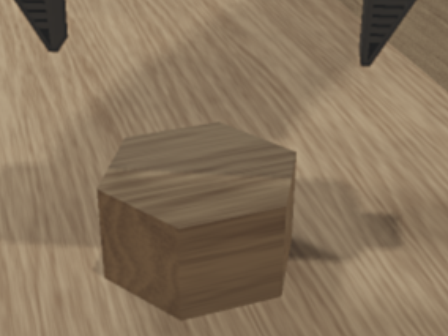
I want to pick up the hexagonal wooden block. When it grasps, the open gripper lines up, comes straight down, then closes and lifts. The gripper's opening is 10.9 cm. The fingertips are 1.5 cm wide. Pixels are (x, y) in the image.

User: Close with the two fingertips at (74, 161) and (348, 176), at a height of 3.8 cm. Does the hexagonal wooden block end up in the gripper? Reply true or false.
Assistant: true
